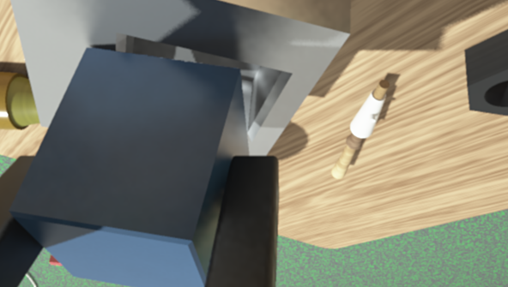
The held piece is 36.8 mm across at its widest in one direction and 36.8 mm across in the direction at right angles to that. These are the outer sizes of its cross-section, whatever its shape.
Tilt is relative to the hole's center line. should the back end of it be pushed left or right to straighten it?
right
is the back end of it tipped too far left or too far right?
left
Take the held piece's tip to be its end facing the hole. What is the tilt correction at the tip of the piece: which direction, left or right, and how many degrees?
Left, 8°
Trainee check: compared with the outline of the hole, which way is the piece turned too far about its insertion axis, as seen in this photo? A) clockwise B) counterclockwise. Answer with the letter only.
B
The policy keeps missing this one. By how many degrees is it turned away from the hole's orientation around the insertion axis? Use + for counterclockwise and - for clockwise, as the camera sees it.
18°
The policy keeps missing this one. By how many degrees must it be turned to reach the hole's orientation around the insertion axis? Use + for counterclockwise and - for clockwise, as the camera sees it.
-18°
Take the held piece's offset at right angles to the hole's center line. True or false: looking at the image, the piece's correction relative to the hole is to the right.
True
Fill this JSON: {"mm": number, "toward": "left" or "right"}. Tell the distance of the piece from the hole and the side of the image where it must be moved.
{"mm": 4.3, "toward": "right"}
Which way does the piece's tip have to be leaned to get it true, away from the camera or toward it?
Toward
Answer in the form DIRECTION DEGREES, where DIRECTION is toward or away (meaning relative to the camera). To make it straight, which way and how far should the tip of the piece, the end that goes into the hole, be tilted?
toward 5
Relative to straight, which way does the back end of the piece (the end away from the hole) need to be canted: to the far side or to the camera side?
Far side
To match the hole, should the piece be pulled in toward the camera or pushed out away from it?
Pushed out
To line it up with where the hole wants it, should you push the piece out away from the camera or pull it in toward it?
Push out
